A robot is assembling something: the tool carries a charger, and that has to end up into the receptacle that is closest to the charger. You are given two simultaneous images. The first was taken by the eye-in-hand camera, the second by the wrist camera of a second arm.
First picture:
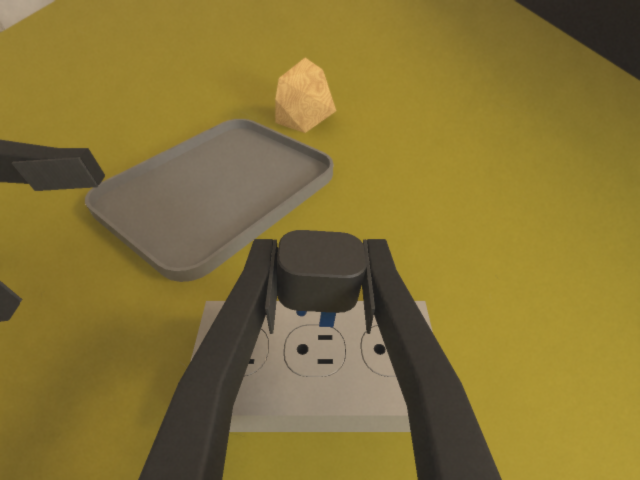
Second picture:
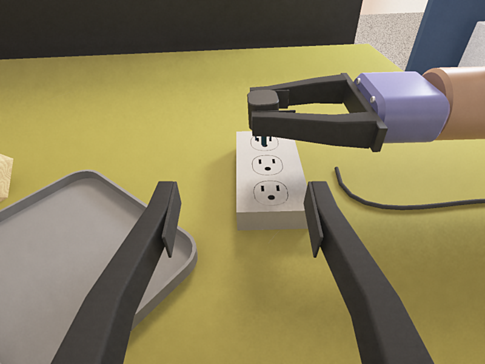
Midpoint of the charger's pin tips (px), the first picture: (314, 313)
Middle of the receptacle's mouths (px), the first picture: (314, 349)
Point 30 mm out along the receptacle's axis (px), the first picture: (314, 314)
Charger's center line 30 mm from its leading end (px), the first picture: (320, 268)
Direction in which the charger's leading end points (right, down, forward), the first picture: [-0.09, 0.72, 0.69]
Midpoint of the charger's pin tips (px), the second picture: (263, 141)
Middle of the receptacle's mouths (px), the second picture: (267, 164)
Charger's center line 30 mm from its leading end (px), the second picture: (262, 108)
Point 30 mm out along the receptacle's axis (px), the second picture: (268, 136)
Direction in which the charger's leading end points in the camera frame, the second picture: [0.06, 0.81, 0.58]
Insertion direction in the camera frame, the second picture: [0.02, 0.76, 0.65]
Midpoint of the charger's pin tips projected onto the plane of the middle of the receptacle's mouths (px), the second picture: (262, 164)
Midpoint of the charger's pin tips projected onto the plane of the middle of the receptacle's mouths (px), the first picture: (315, 341)
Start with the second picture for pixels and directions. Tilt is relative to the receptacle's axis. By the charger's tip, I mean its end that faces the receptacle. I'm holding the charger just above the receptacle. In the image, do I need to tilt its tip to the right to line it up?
No
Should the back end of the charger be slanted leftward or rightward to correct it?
It should be slanted rightward.
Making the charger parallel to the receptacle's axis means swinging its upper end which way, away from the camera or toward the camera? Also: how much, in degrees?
Toward, 5°
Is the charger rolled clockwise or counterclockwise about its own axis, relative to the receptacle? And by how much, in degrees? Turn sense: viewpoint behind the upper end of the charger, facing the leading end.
0°
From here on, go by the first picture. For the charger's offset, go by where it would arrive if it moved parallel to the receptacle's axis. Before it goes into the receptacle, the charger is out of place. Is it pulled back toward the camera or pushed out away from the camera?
Pushed out
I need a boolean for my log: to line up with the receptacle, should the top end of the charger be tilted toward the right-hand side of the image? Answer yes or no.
no
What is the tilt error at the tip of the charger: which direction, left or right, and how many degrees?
Left, 5°
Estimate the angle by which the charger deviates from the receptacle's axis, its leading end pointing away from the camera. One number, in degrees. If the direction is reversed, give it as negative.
-2
